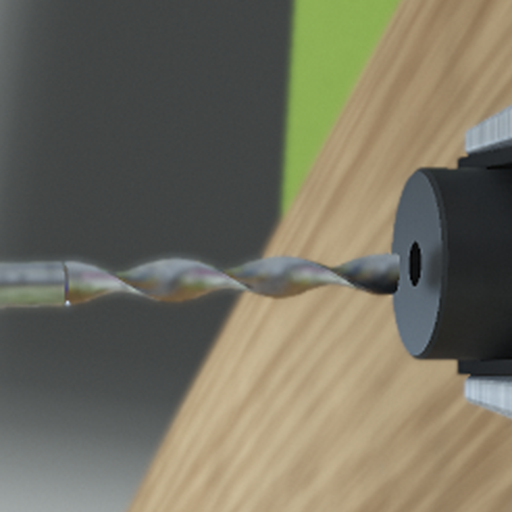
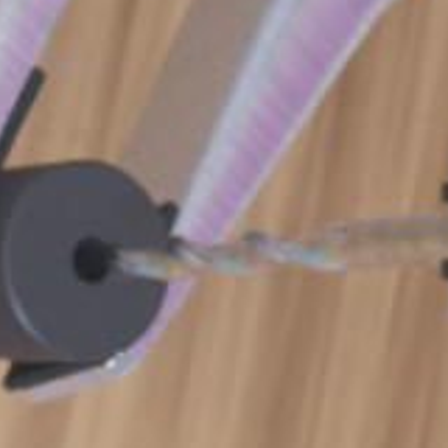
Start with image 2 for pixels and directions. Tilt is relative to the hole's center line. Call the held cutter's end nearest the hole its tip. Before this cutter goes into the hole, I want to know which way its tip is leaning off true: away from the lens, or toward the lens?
Toward the lens

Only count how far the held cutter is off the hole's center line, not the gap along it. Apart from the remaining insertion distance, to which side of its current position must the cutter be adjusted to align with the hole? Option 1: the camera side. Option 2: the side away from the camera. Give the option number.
1

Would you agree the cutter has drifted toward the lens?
No

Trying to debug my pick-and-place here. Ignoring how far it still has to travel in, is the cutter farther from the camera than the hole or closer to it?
Farther
